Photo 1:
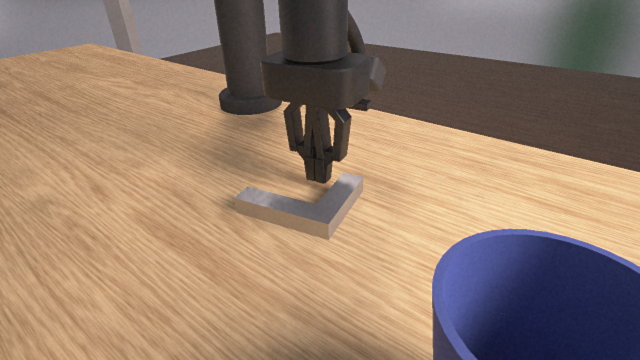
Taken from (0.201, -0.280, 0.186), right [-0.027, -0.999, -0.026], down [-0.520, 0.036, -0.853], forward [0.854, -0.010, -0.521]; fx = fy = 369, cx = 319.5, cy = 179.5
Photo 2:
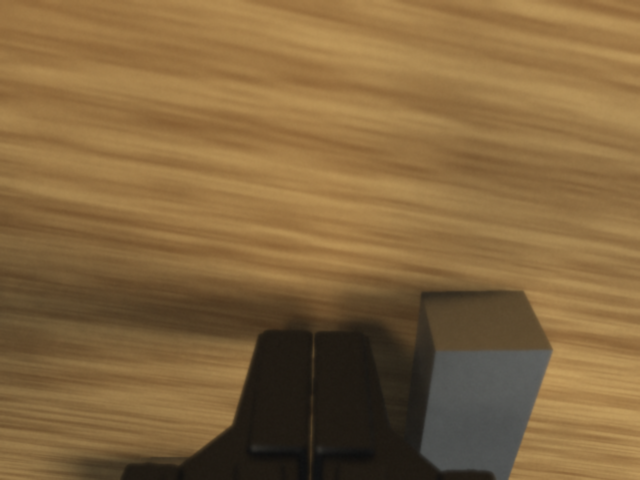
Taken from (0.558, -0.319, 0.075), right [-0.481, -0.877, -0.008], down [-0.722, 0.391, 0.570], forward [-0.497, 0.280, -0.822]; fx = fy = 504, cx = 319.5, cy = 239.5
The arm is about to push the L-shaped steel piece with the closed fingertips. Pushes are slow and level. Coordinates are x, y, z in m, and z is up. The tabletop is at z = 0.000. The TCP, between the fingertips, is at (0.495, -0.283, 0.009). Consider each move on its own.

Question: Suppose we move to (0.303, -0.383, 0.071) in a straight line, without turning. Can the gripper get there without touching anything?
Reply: No.

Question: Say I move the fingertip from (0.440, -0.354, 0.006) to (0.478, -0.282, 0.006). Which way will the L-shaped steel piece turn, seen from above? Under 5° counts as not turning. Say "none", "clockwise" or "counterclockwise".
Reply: counterclockwise
